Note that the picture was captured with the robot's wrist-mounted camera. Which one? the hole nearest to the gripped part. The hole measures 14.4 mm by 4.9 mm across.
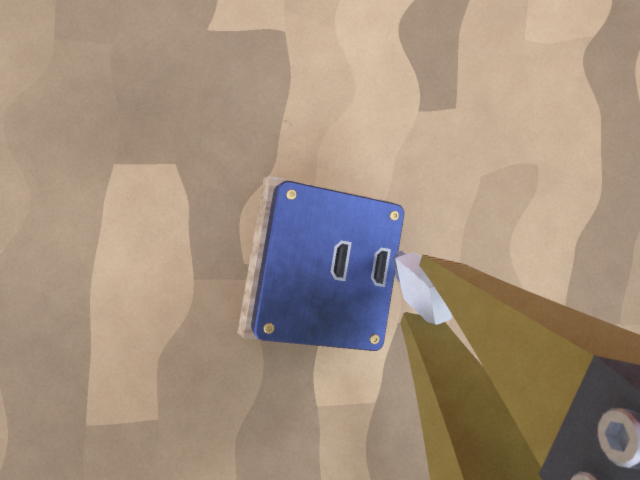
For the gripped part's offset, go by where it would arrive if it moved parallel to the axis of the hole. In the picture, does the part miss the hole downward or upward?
It misses upward in the picture.

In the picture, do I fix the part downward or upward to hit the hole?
Fix it downward in the picture.

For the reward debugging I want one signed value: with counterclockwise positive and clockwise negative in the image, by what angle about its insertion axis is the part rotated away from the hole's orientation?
29°

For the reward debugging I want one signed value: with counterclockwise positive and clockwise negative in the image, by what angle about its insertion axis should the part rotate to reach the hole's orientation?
-29°

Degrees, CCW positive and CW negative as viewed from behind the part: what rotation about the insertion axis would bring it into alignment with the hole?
-29°

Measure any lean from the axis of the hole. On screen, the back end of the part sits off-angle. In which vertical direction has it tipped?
Down

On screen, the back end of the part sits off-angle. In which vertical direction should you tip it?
Up

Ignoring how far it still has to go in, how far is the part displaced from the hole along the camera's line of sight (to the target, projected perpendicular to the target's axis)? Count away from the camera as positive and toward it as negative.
+3.9 mm

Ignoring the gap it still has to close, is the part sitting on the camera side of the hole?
No
